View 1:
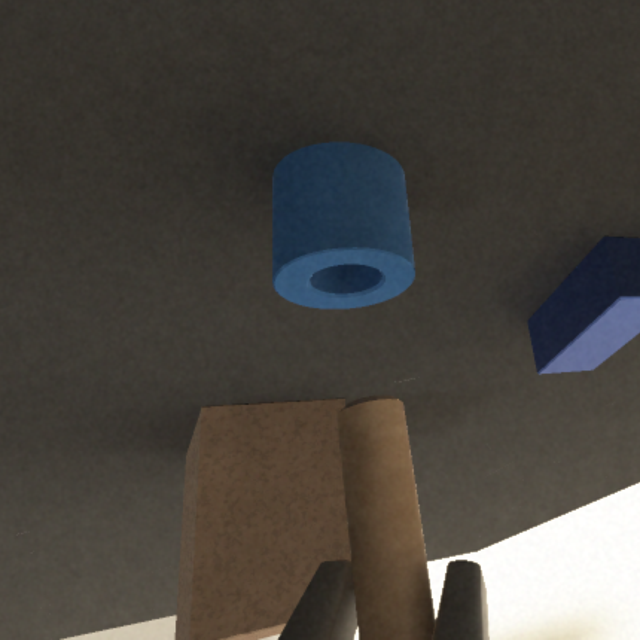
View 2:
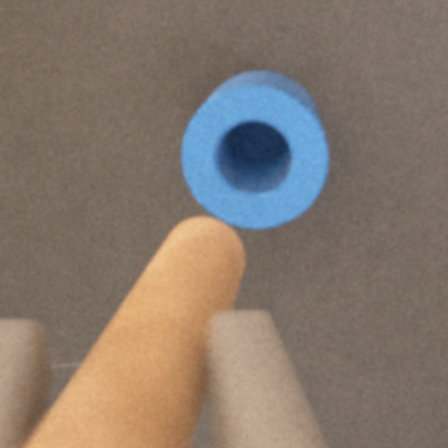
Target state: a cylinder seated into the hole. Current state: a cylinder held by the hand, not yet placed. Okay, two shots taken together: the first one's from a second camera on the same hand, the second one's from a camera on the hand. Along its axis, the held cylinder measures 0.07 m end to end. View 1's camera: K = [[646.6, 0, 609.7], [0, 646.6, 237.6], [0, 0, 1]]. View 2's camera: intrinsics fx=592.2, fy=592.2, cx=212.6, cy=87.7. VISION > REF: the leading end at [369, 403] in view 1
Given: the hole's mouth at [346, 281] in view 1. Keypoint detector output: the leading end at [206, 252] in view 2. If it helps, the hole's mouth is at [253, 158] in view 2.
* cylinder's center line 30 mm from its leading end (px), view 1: [391, 572]
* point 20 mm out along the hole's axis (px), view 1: [351, 367]
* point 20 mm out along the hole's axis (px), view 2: [247, 189]
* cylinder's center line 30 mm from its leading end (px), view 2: [149, 371]
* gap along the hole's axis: 30.6 mm
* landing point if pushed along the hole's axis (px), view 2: [227, 190]
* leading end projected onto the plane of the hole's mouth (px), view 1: [360, 263]
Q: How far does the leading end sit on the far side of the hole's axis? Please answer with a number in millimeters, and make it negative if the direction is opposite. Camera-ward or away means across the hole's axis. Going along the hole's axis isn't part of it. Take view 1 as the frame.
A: -8.1
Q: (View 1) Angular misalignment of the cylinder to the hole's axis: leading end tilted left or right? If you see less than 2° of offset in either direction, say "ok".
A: left
